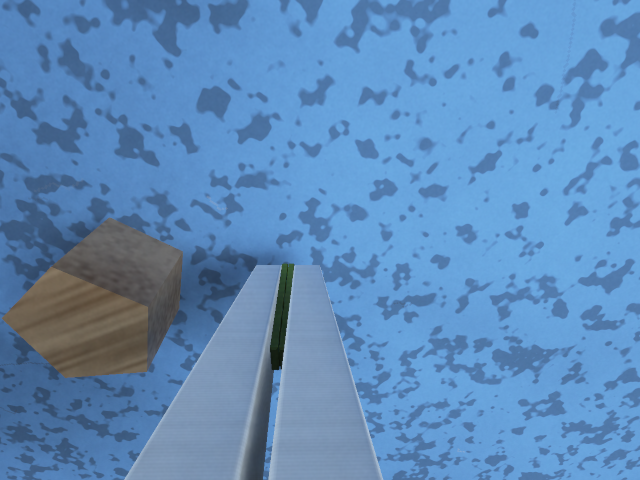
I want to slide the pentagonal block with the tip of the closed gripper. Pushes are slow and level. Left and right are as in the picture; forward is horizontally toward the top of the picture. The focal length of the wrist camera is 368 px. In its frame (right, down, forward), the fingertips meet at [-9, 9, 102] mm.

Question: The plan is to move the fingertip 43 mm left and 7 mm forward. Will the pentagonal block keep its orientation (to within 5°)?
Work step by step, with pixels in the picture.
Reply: The push goes from [288, 272] to [124, 252].
In the picture, it goes mostly left.
The center of mass is at [110, 298].
The push's line passes above the center of mass.
Pushing left, above the center of mass, turns it counterclockwise.
Answer: No.

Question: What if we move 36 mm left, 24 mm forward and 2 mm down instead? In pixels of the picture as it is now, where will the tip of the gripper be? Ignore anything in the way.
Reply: [140, 189]

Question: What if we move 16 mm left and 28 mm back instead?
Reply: [241, 349]

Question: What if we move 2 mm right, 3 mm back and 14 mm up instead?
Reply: [294, 313]
